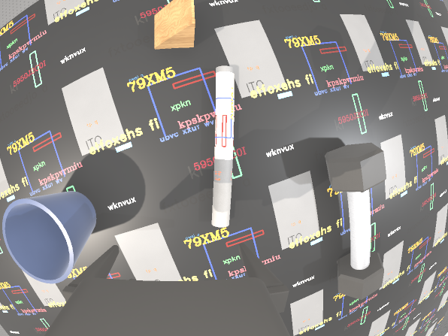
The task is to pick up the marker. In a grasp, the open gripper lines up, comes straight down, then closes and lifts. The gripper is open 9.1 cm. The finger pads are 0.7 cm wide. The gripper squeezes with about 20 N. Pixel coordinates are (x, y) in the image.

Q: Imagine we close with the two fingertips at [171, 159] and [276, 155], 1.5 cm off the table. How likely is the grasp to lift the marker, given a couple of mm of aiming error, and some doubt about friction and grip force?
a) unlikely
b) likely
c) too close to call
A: a
